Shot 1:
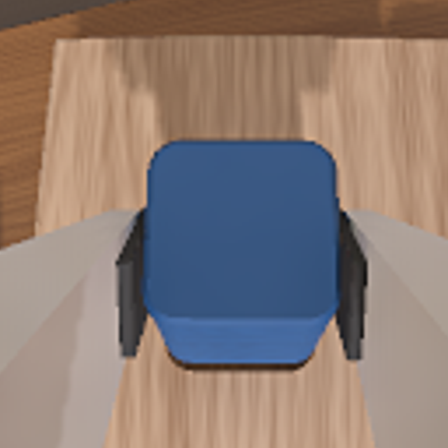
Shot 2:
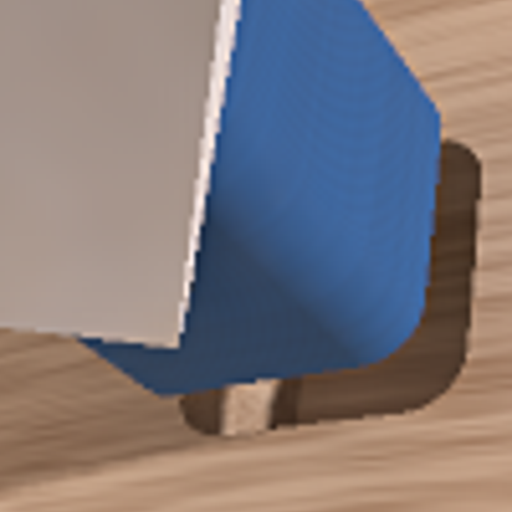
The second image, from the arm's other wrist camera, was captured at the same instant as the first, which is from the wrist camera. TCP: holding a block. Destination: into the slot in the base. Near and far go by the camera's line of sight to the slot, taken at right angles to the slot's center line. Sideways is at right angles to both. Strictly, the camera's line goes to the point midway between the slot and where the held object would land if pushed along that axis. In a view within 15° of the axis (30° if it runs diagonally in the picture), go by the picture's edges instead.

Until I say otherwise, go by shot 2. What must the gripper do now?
It's lined up and straight, so slide it straight in.
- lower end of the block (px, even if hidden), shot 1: (241, 288)
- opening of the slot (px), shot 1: (241, 297)
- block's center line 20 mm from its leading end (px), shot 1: (242, 263)
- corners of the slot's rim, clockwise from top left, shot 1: (169, 225), (314, 226), (316, 372), (164, 370)
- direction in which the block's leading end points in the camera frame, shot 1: [0.07, 0.33, 0.94]
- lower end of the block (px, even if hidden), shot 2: (290, 245)
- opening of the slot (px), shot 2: (327, 282)
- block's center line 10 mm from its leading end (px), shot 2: (235, 189)
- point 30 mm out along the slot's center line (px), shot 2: (155, 109)
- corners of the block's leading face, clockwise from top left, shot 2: (193, 163), (439, 99), (414, 355), (142, 397)
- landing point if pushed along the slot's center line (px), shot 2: (325, 282)
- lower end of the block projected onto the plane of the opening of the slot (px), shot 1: (241, 296)
